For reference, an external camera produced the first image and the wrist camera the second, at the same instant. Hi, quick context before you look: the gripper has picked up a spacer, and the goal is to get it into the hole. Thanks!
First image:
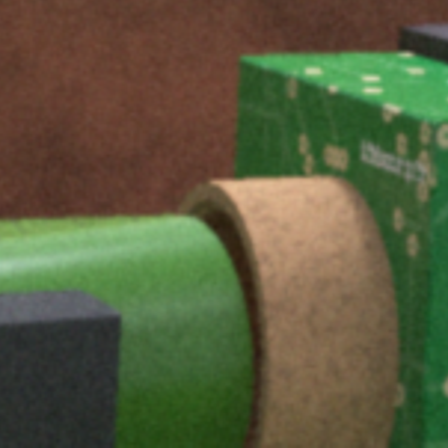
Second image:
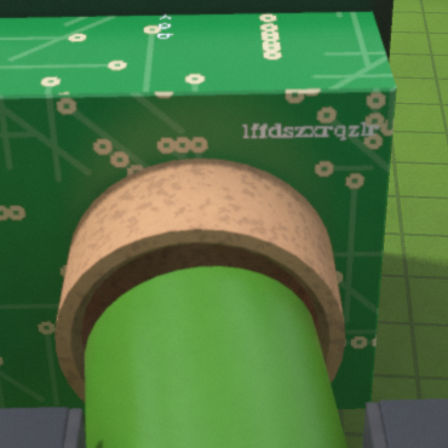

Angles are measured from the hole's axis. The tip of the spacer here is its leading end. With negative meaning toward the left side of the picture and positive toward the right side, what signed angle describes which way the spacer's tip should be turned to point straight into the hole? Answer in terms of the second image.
+6°
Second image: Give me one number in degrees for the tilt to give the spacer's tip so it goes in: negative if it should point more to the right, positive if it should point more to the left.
-6°
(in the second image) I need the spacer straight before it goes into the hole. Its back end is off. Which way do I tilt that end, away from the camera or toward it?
Toward the camera.
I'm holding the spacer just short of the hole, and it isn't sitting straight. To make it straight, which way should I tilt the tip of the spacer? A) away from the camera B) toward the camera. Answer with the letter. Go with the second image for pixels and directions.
A
